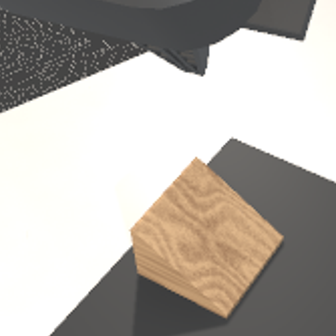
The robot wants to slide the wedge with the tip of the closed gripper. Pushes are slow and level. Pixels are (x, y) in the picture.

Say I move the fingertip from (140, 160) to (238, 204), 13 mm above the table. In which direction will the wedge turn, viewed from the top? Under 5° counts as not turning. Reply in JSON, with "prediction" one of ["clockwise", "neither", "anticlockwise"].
{"prediction": "clockwise"}
